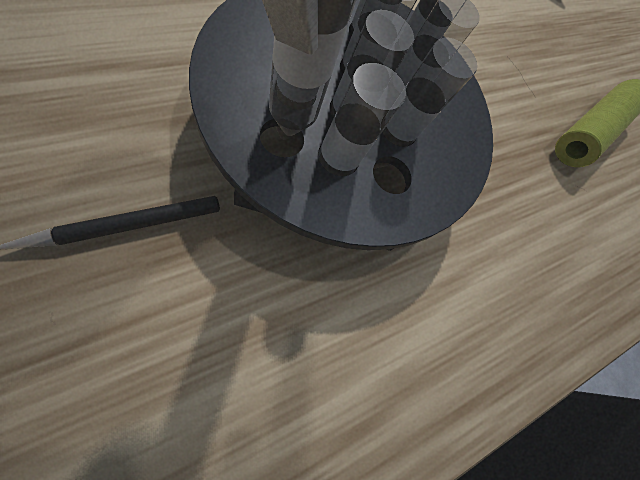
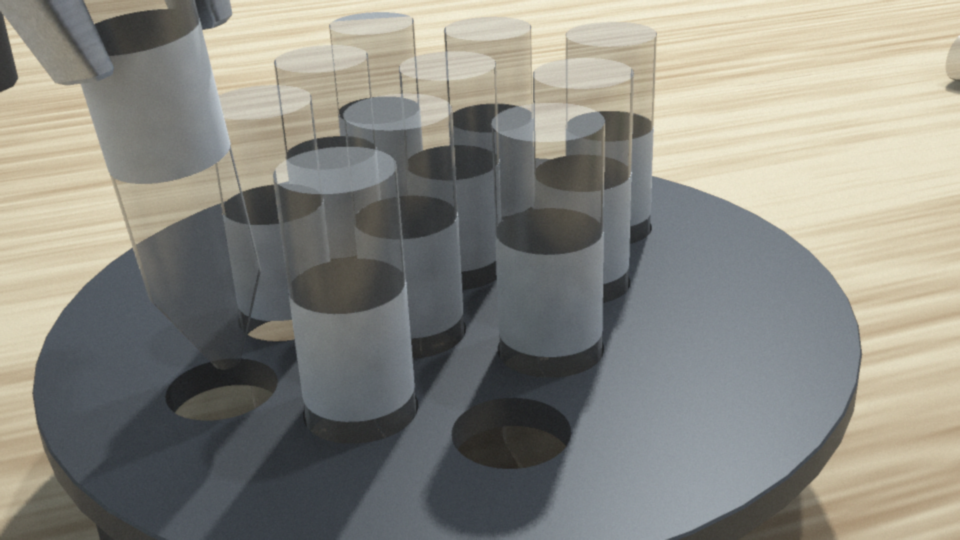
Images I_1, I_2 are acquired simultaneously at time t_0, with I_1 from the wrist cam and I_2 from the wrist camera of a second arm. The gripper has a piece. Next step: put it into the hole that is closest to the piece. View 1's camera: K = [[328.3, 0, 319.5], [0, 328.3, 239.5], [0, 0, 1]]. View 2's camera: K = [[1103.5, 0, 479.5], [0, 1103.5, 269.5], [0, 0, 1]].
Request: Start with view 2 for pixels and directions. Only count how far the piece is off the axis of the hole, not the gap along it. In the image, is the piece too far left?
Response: No
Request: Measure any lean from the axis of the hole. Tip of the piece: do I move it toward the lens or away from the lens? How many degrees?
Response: Toward the lens, 3°
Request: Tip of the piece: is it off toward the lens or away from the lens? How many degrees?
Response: Away from the lens, 3°
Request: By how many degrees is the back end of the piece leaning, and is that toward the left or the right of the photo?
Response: 5°, toward the left.
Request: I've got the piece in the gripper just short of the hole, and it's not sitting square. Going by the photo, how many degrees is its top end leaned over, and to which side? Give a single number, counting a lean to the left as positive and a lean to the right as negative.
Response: 5°
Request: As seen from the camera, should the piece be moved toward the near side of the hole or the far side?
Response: far
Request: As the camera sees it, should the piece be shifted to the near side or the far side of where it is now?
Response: the far side
